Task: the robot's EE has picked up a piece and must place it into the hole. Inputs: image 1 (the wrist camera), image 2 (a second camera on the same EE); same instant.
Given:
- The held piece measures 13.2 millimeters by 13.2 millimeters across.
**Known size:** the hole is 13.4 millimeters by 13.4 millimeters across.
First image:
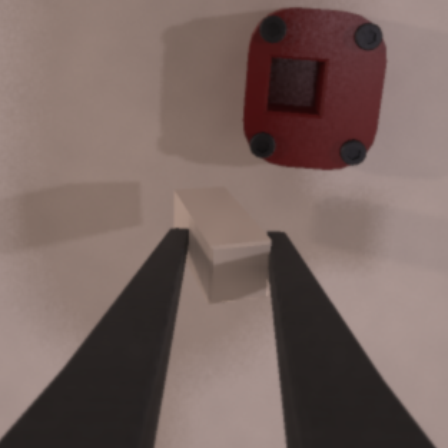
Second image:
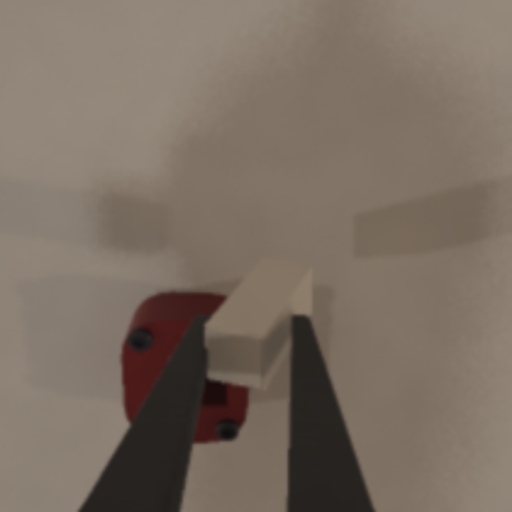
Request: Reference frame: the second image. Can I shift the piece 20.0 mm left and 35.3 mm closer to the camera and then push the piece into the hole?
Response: No. That move goes the wrong way. Swing the piece's rear end 19° right, pivoting on its leading end. Roll it 2° clockwise, as seen from its rear end. Shift the piece 20.0 mm left and 35.3 mm farther from the camera. Then slide it straight in.
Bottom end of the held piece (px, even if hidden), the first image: (198, 211)
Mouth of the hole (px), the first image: (296, 87)
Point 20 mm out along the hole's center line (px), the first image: (303, 100)
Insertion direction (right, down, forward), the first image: [0.03, -0.25, 0.97]
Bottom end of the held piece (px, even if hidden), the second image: (288, 283)
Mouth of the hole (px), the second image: (202, 387)
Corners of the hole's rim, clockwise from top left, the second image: (176, 365), (227, 367), (226, 407), (177, 406)
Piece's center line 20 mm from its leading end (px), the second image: (259, 323)
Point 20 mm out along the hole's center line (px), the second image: (193, 438)
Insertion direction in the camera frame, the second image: [-0.02, -0.36, 0.93]
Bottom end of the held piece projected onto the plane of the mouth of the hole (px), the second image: (288, 279)
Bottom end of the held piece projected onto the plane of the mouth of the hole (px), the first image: (199, 208)
